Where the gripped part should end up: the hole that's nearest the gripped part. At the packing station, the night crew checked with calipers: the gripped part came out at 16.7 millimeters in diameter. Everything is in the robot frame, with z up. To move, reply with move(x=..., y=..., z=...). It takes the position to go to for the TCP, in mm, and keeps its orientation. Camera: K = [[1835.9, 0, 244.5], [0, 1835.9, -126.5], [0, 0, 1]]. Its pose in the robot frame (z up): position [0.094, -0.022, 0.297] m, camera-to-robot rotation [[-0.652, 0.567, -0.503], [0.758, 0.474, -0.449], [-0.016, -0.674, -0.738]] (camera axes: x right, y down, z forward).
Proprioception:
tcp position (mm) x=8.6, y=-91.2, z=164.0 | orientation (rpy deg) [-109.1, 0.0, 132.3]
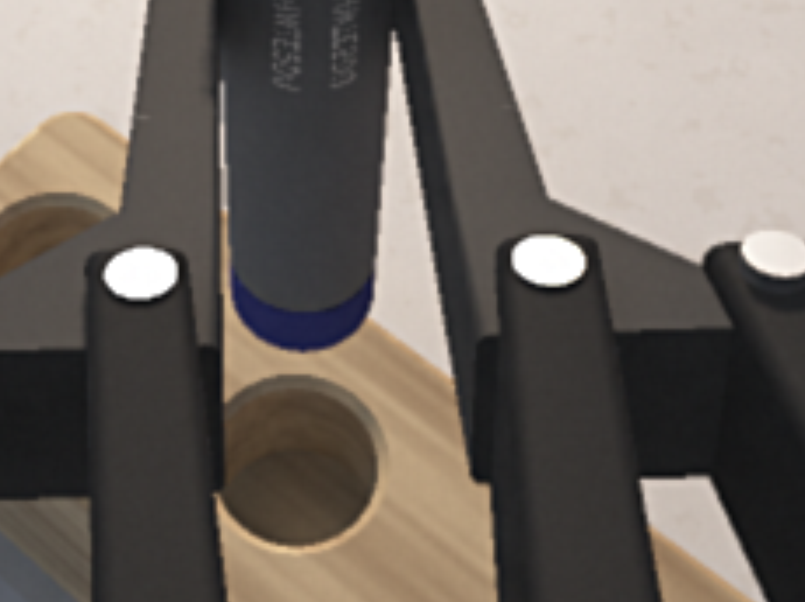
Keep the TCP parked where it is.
move(x=8.6, y=-91.2, z=164.0)
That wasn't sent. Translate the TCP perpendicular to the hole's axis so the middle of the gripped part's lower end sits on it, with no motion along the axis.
move(x=9.7, y=-91.1, z=164.0)
